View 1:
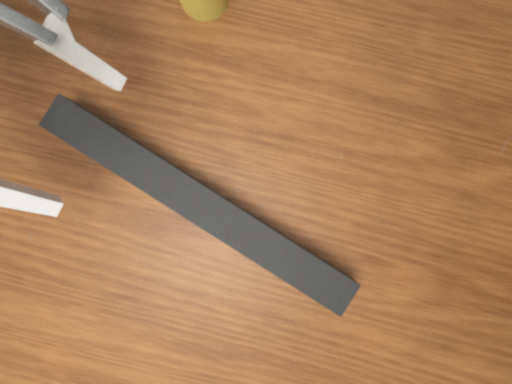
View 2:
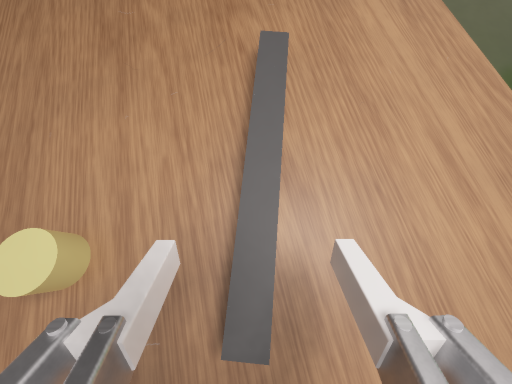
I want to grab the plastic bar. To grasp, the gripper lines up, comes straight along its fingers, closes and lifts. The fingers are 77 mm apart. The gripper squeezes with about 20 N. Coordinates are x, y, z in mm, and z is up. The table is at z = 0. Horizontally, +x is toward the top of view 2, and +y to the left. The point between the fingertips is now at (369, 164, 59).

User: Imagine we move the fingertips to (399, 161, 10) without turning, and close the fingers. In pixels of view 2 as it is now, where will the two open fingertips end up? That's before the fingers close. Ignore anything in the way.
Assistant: (209, 213) and (308, 213)

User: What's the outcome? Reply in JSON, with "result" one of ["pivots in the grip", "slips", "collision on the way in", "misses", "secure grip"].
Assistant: {"result": "secure grip"}
